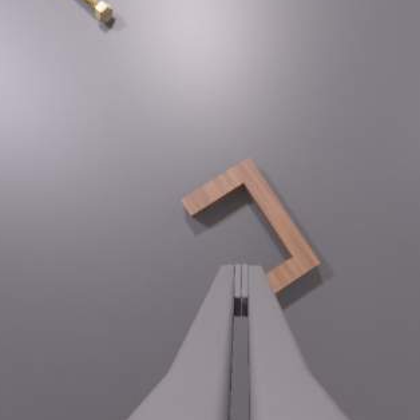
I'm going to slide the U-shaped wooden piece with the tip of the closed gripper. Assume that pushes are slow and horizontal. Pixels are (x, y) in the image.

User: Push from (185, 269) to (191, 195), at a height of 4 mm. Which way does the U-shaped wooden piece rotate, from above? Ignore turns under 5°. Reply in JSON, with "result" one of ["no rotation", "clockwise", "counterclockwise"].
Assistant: {"result": "clockwise"}
